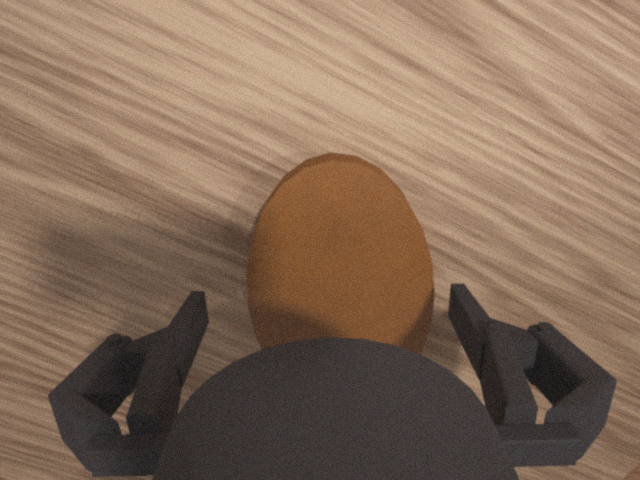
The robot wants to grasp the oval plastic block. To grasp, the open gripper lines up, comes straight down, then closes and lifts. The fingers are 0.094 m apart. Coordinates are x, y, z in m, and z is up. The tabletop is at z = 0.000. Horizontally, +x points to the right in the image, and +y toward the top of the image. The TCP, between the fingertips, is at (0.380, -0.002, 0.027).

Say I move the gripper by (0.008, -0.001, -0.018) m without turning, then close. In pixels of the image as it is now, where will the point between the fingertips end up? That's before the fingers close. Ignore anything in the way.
(346, 283)

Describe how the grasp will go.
It's held firmly, and lifts cleanly.

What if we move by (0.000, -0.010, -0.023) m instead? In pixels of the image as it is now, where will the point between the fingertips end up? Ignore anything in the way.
(326, 297)

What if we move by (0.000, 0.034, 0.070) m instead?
(333, 334)
